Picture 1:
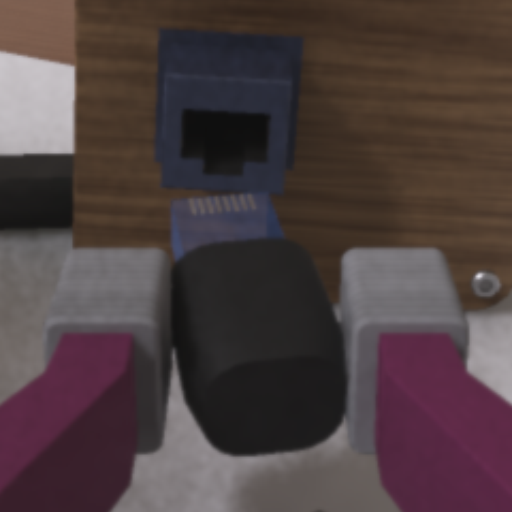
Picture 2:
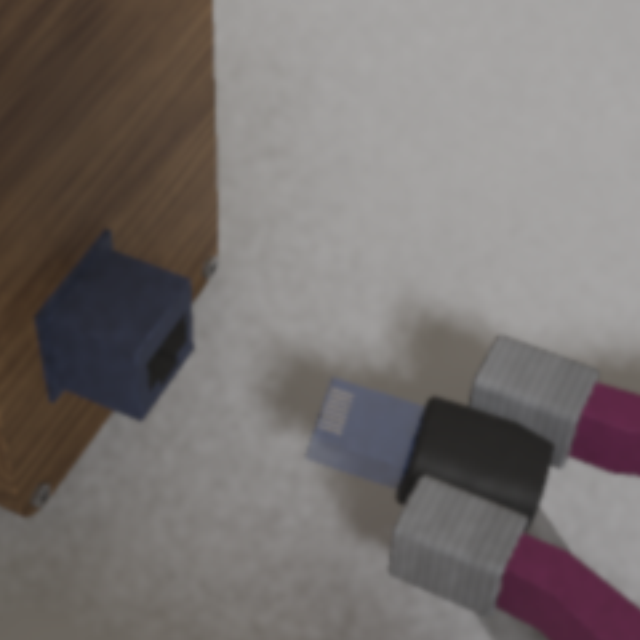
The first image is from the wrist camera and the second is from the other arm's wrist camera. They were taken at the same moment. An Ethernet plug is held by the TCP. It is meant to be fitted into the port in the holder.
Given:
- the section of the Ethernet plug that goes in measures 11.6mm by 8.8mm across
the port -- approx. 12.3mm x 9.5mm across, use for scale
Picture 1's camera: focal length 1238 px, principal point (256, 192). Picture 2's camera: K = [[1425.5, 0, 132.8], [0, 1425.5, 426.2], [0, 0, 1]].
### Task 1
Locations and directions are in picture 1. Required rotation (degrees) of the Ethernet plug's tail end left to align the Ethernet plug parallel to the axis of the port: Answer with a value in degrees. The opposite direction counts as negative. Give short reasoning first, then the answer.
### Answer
Tip at (219, 218)
30 mm back along its center line: (266, 377)
If it were straight, that would be at (210, 337)
The difference has a component of 59.0 px right
At about 10.15 px/mm, that's 59.0 / 10.15 = 5.8 mm
Its tail end leans asin(5.8 / 30) = 11° that way, so its tip points left
Answer: 11
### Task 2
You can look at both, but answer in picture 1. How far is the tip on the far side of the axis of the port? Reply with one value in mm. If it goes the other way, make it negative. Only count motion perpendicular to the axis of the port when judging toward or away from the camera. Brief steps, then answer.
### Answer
Picture 1: tip at (219, 218), port at (225, 136)
Picture 2: tip at (318, 417), port at (167, 352)
Let g be the gap along the axis, d the offset away from picture 1's camera, and s the offset to the right in picture 1
s ≈ 0.0 mm
In picture 1 it looks 9.8 mm out along the axis: 0.33 g + 0.94 d = 9.8
In picture 2 it looks 25.3 mm out along the axis: 0.94 g + 0.28 d + 0.21 s = 25.3
Solving: g = 26.6 mm, d = 1.1 mm
Answer: 1.1
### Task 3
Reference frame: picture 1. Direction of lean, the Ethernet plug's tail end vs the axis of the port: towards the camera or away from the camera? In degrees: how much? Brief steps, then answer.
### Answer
Tip at (219, 218)
30 mm back along its center line: (266, 377)
If it were straight, that would be at (210, 337)
The difference has a component of 40.8 px away from the camera
At about 8.93 px/mm, that's 40.8 / 8.93 = 4.6 mm
Its tail end leans asin(4.6 / 30) = 9° that way, so its tip points towards the camera
Answer: Away, 9°
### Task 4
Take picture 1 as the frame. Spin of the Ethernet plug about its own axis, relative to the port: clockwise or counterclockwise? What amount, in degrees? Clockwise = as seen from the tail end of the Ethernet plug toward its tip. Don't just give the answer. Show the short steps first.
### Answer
Across its tip, its midline runs from (171, 222) to (266, 213)
Matched to the port, that would run from (171, 219) to (266, 216)
So it's rolled about 4° counterclockwise
Answer: Counterclockwise, 4°
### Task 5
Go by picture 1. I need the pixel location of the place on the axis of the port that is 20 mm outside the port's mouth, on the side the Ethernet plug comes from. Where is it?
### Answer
(221, 188)
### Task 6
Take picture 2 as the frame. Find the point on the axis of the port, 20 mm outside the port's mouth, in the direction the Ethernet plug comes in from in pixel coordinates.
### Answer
(279, 397)
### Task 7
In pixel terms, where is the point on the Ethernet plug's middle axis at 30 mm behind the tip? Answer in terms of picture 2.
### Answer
(508, 480)
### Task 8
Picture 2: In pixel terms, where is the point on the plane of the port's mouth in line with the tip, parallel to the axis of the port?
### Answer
(167, 356)
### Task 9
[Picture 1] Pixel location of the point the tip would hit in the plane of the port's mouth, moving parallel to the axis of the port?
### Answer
(224, 144)
